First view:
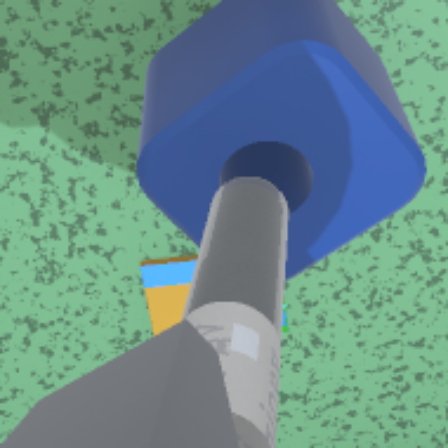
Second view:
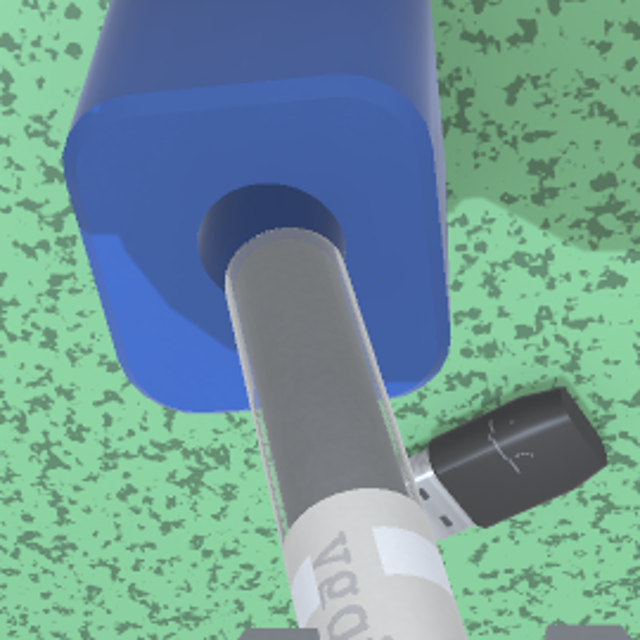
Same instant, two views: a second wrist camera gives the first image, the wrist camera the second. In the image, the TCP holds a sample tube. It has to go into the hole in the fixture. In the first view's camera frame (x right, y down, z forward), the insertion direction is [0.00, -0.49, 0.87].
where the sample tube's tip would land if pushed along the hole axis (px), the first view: (246, 180)

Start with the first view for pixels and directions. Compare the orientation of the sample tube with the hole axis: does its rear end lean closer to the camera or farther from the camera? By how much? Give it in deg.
11° closer

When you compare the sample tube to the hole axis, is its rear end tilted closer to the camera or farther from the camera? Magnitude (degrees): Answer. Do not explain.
11° closer
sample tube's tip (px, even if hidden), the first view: (249, 209)
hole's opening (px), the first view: (266, 181)
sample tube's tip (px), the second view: (284, 275)
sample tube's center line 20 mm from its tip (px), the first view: (240, 268)
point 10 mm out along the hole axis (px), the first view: (270, 215)
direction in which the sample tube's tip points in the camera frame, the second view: [-0.20, -0.69, 0.70]
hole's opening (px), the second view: (271, 248)
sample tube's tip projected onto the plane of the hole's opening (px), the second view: (289, 227)

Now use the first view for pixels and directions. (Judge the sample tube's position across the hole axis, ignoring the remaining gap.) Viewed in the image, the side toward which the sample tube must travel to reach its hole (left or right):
Right

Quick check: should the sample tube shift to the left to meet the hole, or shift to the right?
It should shift to the right.
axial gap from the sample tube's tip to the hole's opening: 9 mm

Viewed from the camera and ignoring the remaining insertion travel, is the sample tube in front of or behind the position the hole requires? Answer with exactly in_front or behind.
in_front

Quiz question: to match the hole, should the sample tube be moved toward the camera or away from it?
Away from it

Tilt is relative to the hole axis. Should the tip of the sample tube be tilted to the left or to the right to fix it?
The tip should be tilted to the left.
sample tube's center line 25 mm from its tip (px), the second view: (326, 431)
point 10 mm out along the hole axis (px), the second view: (265, 303)
